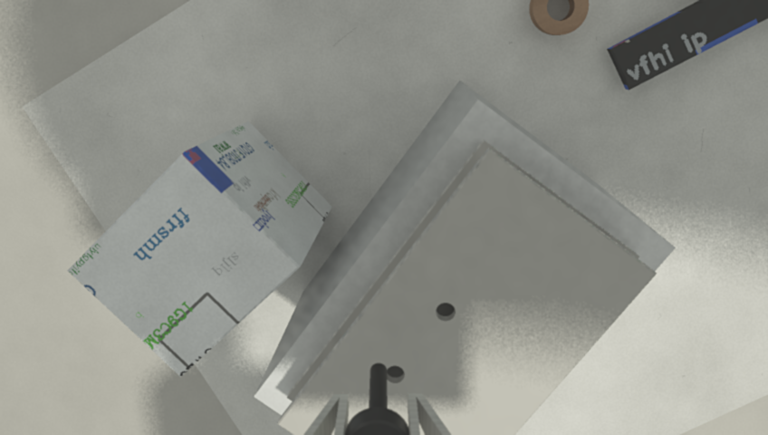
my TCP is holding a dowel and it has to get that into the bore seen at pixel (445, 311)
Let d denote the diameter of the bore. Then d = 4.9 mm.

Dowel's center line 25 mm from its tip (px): [377, 422]
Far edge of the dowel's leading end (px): [378, 375]
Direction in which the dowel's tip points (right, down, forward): [0.00, -0.24, 0.97]

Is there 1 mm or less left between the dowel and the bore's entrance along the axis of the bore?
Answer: No
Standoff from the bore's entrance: 7 mm
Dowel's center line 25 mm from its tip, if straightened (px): [371, 422]
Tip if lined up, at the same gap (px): [446, 322]

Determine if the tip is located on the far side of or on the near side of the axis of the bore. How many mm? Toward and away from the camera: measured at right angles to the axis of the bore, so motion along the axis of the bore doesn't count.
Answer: Far side, 13 mm

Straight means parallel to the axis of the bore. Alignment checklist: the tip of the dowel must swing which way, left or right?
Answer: right

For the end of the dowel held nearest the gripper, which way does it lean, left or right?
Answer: right

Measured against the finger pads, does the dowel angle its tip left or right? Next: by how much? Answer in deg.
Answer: 0°

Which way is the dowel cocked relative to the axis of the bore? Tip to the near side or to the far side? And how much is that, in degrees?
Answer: 0°
